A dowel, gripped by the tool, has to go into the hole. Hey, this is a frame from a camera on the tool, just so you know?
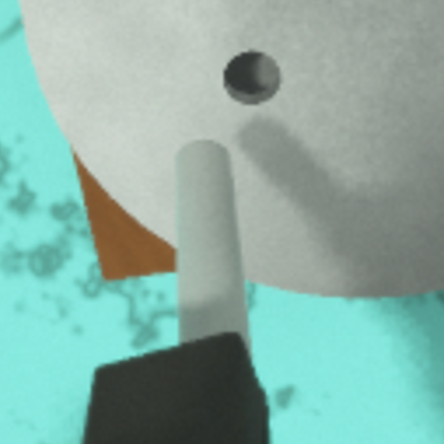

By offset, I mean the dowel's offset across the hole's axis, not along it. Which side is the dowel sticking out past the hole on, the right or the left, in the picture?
left
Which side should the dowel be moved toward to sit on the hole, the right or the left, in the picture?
right
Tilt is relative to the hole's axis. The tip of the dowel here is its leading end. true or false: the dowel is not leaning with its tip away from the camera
true
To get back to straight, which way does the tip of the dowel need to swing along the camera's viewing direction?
Away from the camera
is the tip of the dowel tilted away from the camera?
no
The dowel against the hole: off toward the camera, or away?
away
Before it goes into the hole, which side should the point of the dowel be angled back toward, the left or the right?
It should be angled back toward the right.
